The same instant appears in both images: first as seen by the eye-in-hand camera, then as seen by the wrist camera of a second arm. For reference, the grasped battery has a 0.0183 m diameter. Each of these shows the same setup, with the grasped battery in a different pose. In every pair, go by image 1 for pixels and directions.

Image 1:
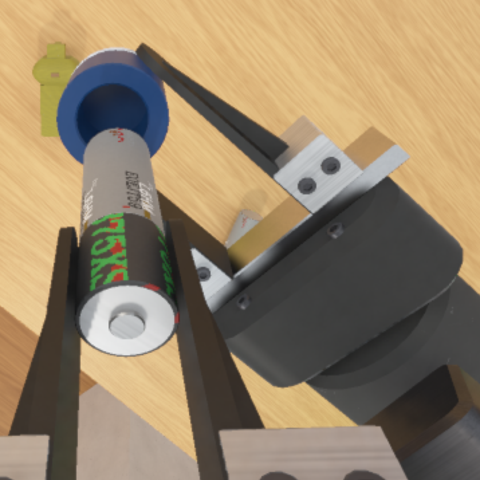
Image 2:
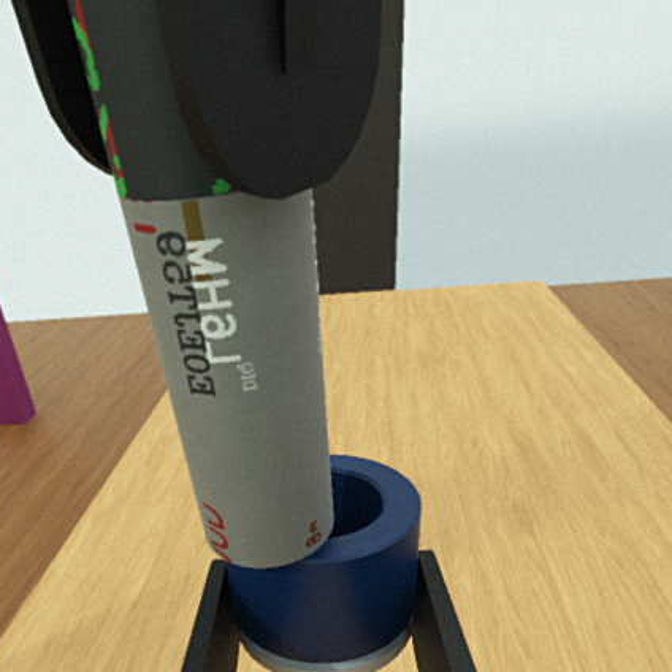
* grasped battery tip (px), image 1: [116, 158]
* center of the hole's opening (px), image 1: [112, 121]

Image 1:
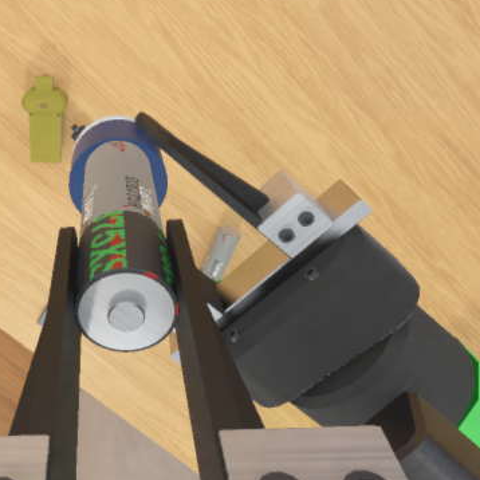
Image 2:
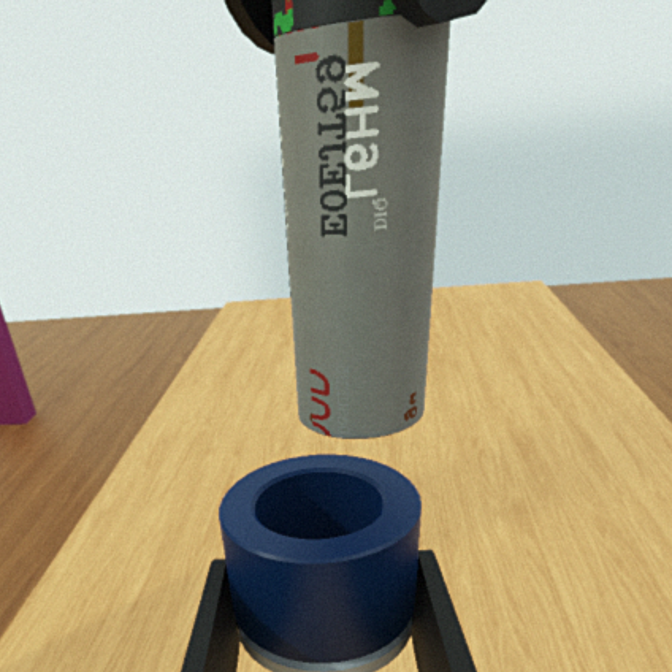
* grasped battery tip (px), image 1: [117, 171]
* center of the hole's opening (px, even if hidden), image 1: [117, 185]

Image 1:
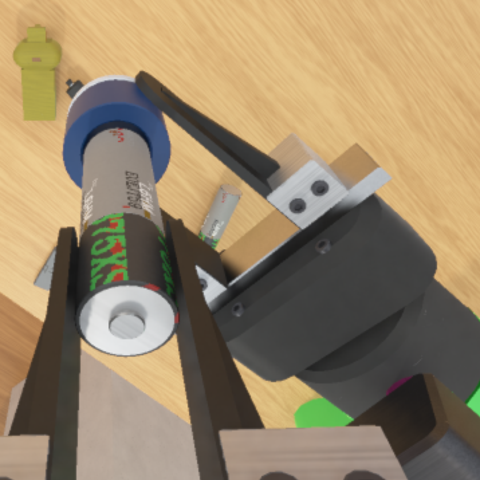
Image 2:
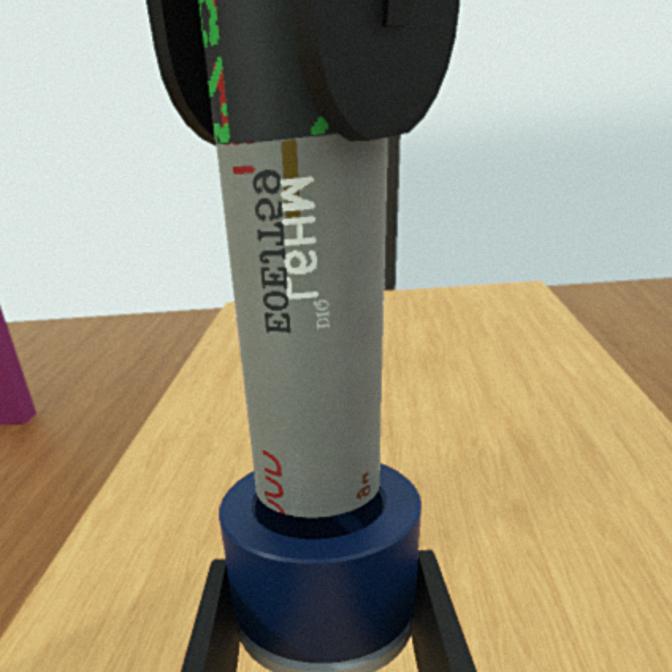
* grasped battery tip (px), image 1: [116, 158]
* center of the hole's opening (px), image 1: [116, 154]
